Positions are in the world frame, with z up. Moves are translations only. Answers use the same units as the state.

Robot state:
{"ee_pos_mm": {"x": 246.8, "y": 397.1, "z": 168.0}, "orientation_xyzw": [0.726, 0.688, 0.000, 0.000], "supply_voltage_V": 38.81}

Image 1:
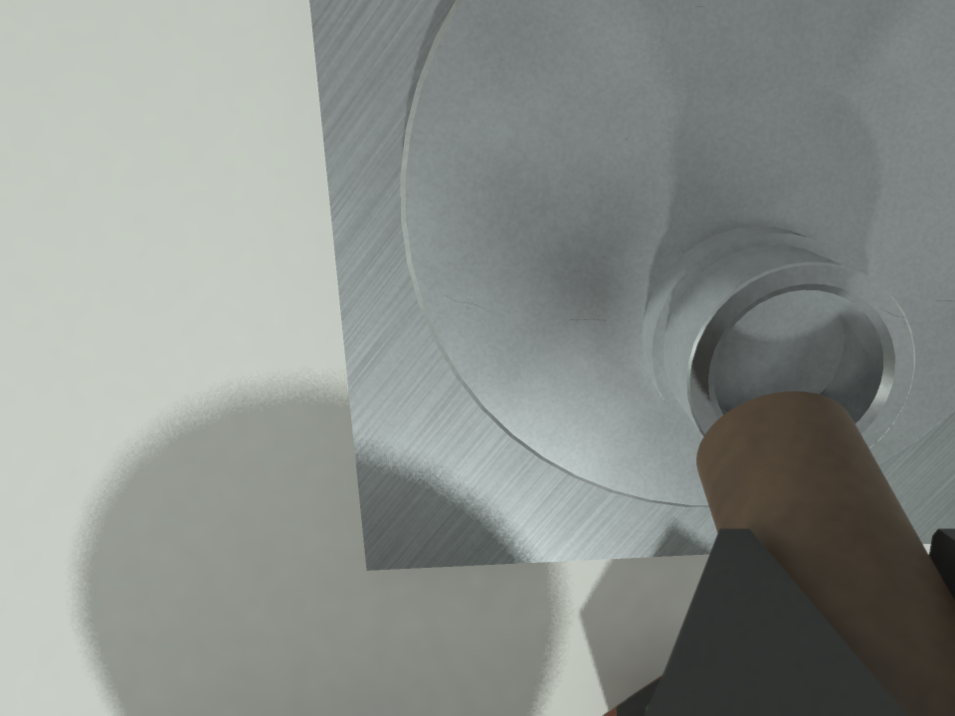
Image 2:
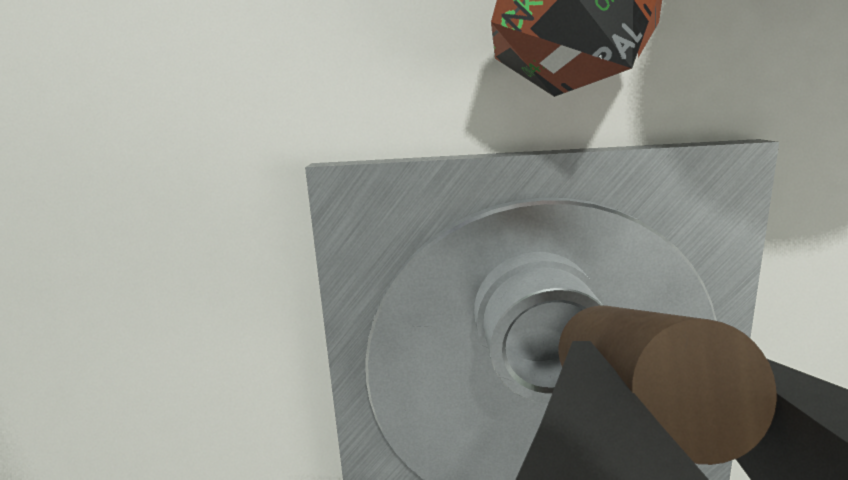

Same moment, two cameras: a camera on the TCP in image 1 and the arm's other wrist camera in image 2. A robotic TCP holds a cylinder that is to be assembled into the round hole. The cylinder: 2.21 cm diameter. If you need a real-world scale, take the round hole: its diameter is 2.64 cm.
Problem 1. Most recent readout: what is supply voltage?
38.81 V

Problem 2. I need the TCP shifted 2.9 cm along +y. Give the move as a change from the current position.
{"x": 0.0, "y": 29.0, "z": 0.0}

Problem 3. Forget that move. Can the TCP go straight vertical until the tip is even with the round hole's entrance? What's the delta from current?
{"x": 0.0, "y": 0.0, "z": -13.8}
